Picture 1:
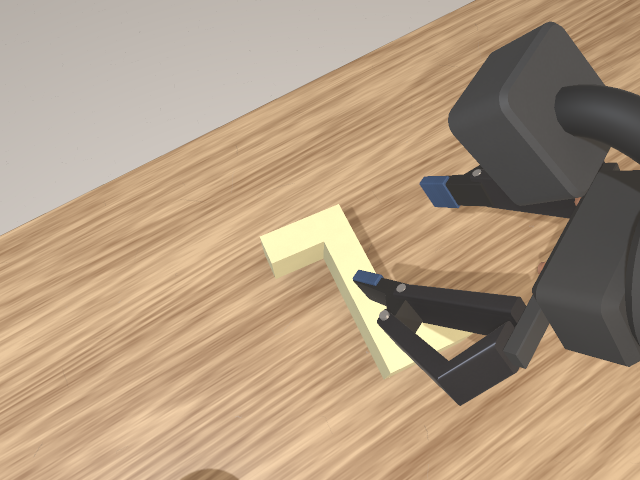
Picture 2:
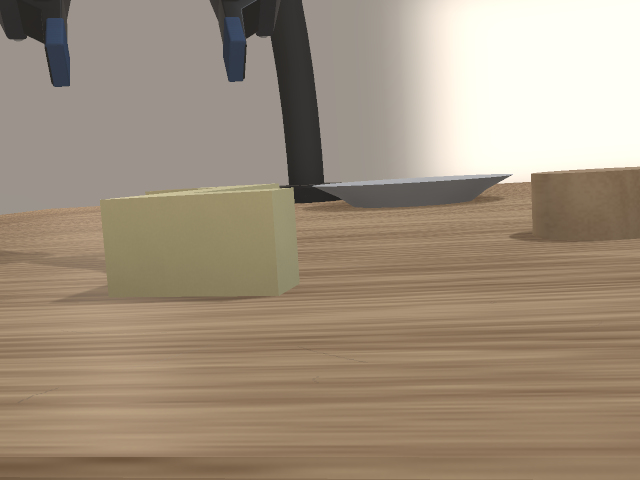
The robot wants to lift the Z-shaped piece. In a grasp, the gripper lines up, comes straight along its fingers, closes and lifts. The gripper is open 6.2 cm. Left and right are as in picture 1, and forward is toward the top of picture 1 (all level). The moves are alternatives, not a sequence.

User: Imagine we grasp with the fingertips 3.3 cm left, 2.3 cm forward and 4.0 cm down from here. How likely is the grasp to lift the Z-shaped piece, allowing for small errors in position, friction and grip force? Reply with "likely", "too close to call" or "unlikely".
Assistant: unlikely

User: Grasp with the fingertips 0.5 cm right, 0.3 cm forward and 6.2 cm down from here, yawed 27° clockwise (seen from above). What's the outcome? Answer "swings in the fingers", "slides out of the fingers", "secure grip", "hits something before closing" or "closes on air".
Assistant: hits something before closing

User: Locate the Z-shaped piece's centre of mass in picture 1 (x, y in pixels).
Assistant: (360, 289)

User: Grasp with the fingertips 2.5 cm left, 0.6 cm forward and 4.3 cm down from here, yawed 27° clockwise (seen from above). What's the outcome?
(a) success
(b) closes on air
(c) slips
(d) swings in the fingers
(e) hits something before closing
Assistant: b

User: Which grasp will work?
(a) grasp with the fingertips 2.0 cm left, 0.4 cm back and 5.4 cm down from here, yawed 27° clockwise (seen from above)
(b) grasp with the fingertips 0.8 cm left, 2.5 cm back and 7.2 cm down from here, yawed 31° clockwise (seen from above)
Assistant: (a)

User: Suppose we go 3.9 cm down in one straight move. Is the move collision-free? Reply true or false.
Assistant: true

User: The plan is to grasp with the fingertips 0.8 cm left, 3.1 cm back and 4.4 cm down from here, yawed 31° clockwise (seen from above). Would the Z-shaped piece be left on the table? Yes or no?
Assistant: Yes

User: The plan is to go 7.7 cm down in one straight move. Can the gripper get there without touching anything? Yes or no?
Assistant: No

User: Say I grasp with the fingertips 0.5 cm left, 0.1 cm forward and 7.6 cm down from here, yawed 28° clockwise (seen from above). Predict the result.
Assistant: A finger hits the table on the way in.

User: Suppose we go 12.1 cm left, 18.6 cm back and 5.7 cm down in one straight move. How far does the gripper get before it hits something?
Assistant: About 18.7 cm

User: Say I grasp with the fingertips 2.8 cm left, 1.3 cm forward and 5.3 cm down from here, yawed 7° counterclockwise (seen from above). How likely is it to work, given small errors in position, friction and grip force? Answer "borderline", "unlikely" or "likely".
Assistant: borderline
